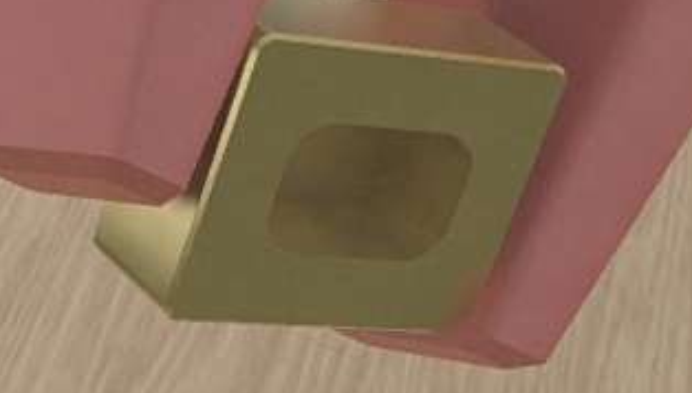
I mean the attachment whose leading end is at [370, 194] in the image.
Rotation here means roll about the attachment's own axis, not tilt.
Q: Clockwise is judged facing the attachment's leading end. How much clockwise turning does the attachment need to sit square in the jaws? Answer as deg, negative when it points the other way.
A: 17

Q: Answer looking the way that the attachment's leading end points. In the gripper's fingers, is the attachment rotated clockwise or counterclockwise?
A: clockwise

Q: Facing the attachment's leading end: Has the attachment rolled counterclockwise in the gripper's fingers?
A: yes
